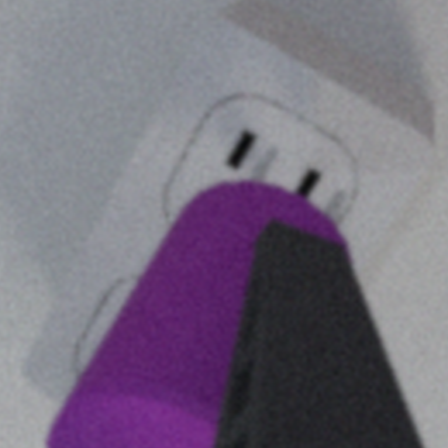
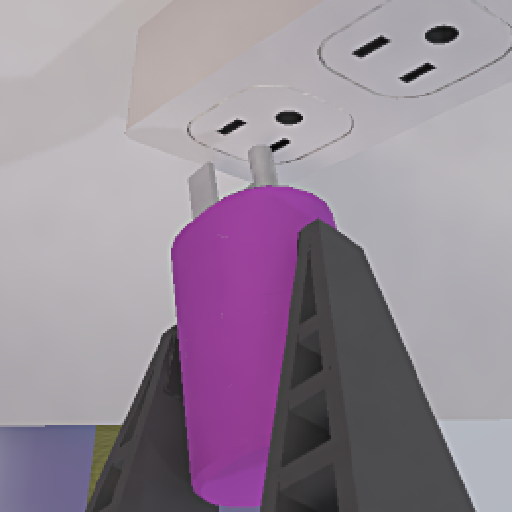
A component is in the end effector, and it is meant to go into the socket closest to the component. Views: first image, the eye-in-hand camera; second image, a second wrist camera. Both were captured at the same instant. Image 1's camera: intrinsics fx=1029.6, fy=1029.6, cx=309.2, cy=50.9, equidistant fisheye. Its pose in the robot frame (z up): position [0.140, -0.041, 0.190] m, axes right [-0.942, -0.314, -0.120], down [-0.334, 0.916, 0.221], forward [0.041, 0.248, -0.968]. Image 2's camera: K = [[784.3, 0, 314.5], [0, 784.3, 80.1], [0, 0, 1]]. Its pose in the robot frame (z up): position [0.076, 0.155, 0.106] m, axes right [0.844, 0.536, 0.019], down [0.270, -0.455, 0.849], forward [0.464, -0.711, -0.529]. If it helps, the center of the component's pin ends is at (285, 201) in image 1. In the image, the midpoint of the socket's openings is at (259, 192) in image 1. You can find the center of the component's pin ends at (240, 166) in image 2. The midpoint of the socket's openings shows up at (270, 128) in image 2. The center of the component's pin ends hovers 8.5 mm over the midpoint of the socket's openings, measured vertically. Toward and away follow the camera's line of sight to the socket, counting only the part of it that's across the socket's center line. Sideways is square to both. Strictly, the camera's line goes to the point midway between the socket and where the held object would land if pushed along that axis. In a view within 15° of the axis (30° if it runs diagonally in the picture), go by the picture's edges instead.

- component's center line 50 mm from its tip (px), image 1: (181, 422)
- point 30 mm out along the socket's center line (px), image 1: (224, 265)
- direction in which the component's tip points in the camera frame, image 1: [0.24, -0.44, 0.86]
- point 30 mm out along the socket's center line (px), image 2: (268, 266)
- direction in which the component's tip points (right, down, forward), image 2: [-0.20, -0.71, 0.68]
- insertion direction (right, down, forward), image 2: [-0.02, -0.85, 0.53]
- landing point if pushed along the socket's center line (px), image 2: (241, 129)
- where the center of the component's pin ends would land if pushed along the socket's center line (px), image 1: (292, 183)
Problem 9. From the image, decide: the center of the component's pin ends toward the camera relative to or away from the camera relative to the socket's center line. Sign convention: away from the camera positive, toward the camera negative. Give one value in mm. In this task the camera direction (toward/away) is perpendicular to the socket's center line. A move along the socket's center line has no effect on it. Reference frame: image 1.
-4
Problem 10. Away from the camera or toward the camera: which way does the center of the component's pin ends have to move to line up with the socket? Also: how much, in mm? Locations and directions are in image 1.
away, 4 mm
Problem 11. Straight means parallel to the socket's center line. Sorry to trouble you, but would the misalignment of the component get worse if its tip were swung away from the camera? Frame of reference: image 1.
No
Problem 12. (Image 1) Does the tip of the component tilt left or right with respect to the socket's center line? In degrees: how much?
right, 2 degrees
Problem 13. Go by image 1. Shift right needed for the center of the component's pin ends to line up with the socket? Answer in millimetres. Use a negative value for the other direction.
-5
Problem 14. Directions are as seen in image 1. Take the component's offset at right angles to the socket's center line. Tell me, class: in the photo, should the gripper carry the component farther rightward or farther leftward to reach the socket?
It should carry it farther leftward.
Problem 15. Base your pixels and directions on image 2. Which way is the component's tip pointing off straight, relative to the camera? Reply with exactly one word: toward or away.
away
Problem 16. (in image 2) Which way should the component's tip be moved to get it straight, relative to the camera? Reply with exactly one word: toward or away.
toward
